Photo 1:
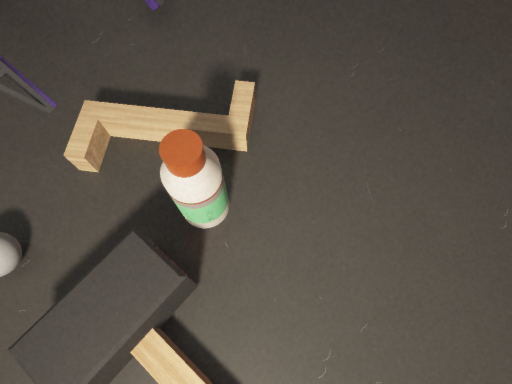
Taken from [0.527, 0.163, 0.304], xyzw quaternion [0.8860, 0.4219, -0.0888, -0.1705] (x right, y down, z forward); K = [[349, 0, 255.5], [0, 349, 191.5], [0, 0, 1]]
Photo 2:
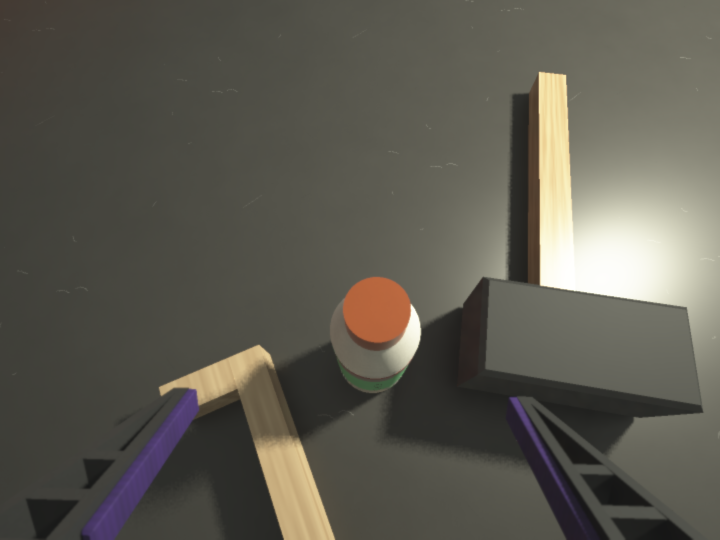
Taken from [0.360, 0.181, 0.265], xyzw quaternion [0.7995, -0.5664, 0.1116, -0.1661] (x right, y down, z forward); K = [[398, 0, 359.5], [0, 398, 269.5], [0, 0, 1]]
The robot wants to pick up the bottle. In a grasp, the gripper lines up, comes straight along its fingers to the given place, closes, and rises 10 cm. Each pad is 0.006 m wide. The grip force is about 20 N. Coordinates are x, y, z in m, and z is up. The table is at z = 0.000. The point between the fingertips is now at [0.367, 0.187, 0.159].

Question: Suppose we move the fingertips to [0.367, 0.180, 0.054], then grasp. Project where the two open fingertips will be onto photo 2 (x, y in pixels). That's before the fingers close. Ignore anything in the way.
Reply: [291, 424] and [449, 429]

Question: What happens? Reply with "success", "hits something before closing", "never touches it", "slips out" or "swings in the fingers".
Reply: never touches it

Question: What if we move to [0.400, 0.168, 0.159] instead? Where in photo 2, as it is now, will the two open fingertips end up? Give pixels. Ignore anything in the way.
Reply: [316, 307] and [599, 314]

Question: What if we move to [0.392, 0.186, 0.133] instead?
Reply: [266, 336] and [499, 341]

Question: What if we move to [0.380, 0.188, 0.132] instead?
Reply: [247, 369] and [485, 375]

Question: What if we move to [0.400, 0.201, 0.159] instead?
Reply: [210, 269] and [480, 275]

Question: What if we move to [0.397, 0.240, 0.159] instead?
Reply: [89, 240] and [348, 245]

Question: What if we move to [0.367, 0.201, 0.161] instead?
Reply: [148, 379] and [453, 387]

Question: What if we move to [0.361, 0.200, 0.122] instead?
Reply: [198, 412] and [428, 419]
